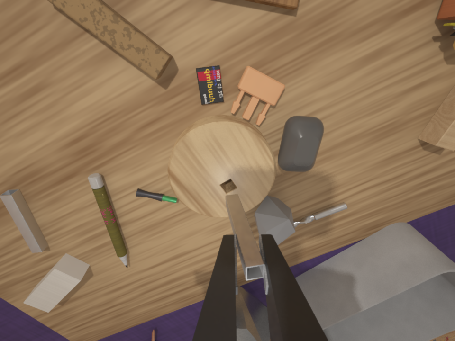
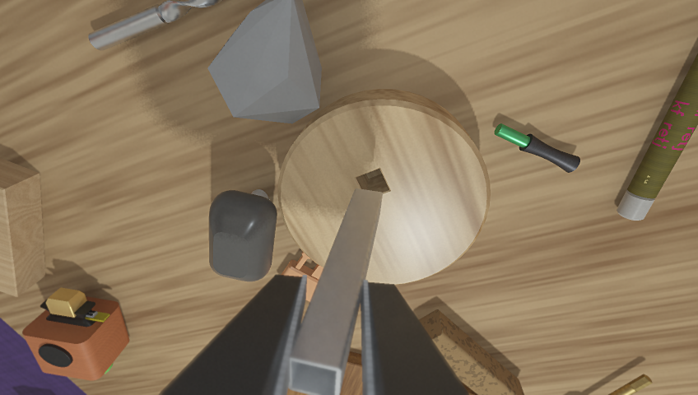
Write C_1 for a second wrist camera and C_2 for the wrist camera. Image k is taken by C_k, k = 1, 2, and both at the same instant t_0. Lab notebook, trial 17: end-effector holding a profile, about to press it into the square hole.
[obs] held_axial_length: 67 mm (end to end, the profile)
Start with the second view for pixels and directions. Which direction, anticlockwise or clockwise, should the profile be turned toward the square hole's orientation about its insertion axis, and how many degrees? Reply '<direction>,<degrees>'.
anticlockwise,29.3
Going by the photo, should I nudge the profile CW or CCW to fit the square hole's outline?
Nudge it 29.3° CCW.
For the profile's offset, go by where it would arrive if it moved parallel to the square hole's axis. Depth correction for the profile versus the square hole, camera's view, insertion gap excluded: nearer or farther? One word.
farther
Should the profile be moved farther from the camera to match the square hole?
Yes
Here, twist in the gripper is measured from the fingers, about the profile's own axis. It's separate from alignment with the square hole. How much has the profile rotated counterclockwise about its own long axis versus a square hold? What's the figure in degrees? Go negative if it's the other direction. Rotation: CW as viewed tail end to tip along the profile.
1.3
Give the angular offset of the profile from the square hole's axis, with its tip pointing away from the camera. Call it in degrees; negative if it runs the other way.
-0.7
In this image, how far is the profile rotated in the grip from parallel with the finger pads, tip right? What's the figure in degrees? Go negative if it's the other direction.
9.8
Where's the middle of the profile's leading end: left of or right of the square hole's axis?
Left
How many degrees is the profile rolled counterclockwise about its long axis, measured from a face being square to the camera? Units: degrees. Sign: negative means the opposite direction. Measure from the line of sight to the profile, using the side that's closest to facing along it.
9.5
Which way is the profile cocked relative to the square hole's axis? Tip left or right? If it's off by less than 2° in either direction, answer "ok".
Right
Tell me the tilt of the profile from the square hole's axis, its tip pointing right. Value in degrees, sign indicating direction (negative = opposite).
5.6
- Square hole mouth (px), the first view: (228, 186)
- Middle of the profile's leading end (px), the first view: (231, 200)
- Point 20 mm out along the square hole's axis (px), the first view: (230, 200)
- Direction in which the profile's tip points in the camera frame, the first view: [-0.16, -0.44, 0.89]
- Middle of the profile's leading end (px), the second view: (367, 202)
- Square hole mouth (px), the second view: (372, 184)
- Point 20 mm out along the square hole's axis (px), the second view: (370, 209)
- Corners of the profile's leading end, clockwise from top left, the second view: (354, 188), (382, 192), (379, 216), (352, 212)
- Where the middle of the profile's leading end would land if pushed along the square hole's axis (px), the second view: (369, 180)
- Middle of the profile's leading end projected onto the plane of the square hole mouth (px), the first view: (230, 187)
